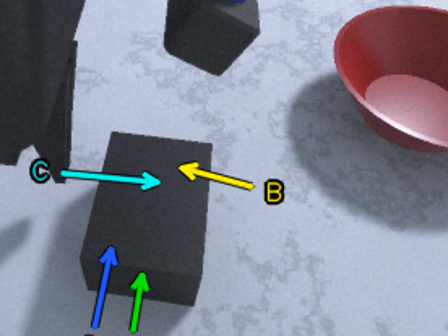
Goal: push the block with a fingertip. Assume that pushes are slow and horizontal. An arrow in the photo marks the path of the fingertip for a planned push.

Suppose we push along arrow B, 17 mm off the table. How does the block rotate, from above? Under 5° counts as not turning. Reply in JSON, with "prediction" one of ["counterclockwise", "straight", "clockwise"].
{"prediction": "counterclockwise"}
